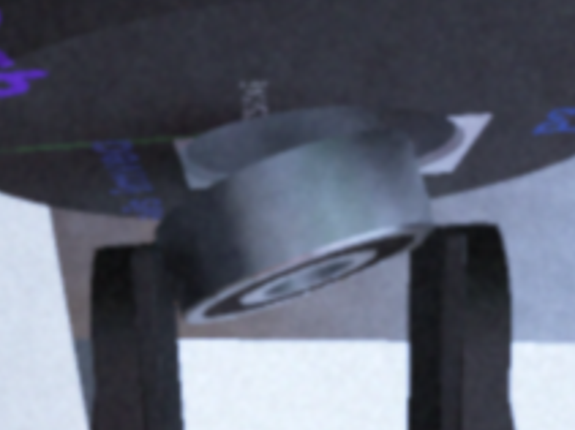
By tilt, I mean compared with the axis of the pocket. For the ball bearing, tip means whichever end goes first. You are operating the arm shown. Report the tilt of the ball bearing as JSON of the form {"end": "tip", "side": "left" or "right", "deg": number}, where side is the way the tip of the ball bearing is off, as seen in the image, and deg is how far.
{"end": "tip", "side": "left", "deg": 16}
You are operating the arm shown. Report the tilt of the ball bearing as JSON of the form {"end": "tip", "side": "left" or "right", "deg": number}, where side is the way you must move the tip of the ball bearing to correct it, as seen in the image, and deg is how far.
{"end": "tip", "side": "right", "deg": 16}
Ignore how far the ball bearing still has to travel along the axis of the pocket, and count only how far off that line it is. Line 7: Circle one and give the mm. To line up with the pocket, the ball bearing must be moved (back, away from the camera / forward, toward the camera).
Back, away from the camera, 2 mm
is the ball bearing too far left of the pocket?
yes
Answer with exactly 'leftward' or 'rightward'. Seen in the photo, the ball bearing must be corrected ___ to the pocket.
rightward
